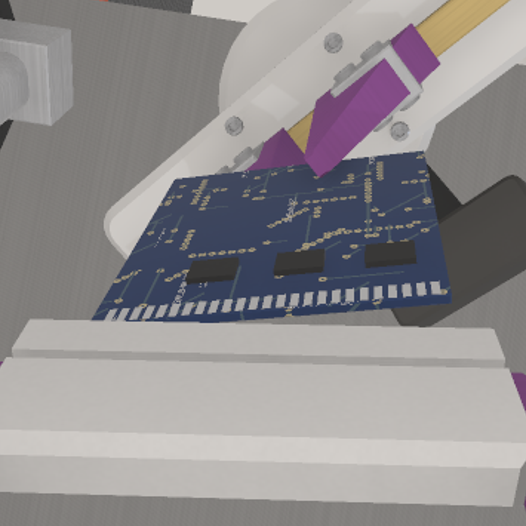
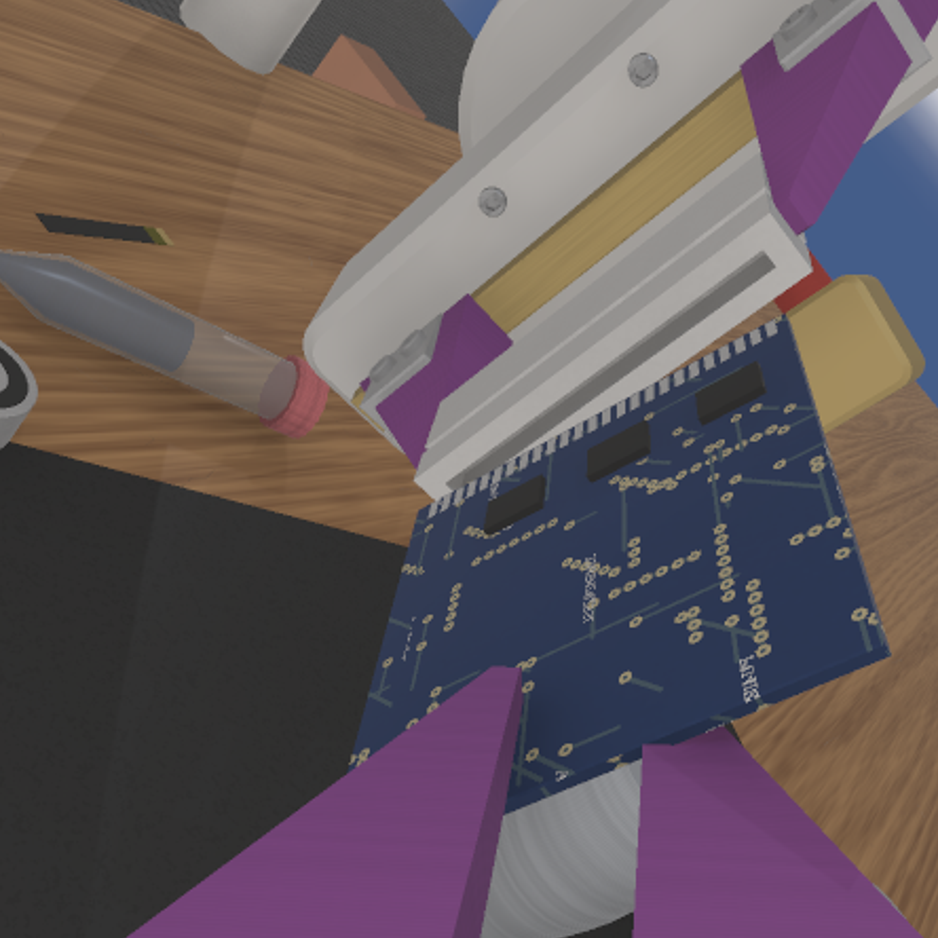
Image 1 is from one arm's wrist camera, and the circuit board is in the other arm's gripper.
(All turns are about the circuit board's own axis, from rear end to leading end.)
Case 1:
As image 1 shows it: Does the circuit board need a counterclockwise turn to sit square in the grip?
yes

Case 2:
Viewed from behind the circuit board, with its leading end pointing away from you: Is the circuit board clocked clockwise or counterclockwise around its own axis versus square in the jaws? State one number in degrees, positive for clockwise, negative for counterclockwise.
-31
